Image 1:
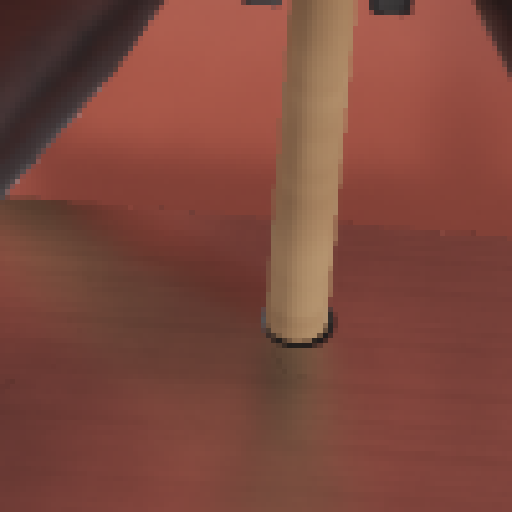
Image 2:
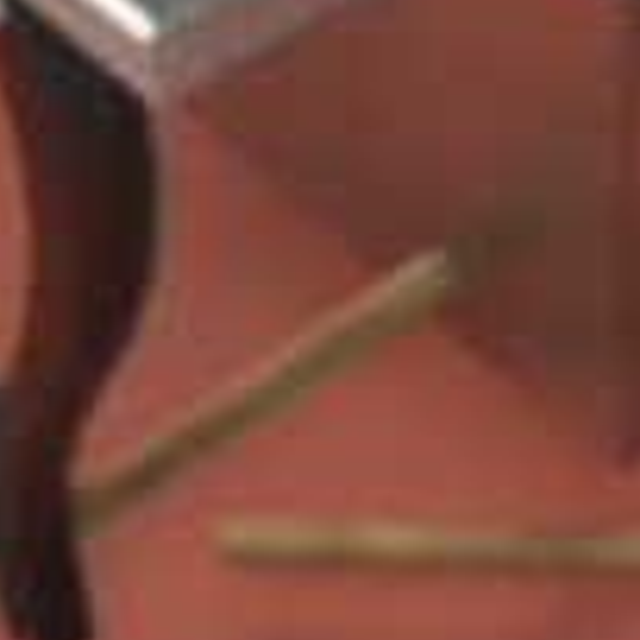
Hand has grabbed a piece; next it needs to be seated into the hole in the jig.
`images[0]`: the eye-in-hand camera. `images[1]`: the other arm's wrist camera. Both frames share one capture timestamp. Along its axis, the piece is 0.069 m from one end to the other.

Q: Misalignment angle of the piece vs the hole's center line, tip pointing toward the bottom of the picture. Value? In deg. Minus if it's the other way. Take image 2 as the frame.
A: 0
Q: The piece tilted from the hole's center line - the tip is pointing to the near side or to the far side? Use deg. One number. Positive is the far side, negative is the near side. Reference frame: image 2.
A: 0
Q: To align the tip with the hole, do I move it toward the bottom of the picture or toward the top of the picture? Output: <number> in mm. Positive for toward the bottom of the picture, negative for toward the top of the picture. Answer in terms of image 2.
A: -0.2
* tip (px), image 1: (296, 318)
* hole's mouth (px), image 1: (298, 321)
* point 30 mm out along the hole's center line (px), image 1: (323, 2)
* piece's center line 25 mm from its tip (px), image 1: (318, 57)
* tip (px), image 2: (442, 268)
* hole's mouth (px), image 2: (442, 266)
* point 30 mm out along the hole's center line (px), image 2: (214, 419)
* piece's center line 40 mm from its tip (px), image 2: (131, 476)
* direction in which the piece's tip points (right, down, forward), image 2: [0.75, -0.50, 0.44]
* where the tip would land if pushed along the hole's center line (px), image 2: (444, 267)
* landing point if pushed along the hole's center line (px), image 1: (296, 320)
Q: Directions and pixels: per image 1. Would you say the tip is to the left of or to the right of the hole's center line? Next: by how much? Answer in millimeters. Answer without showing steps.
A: left, 0.2 mm
